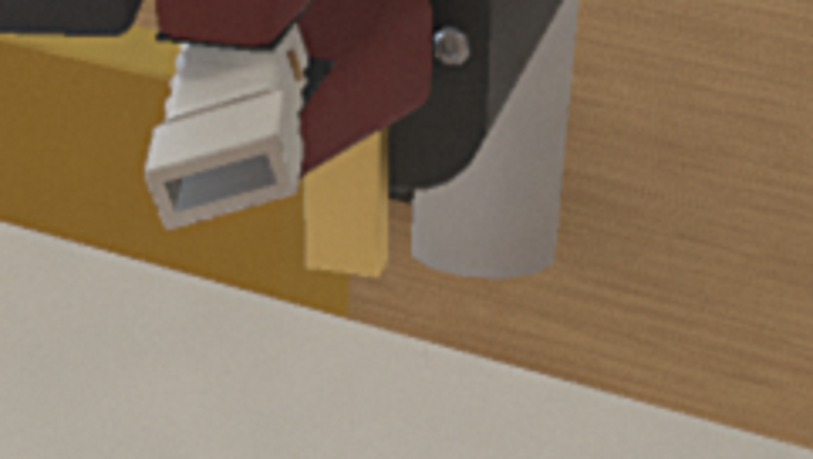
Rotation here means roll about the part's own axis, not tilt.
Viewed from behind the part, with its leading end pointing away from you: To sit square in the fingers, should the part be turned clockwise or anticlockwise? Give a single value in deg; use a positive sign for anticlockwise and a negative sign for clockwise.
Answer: 18
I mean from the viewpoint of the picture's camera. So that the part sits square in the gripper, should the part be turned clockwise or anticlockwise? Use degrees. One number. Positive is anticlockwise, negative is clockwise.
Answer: -18
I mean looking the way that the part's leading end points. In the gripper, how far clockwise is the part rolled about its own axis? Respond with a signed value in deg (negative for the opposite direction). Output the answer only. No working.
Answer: 18
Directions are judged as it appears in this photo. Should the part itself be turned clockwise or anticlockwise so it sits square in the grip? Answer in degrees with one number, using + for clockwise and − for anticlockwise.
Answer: 18
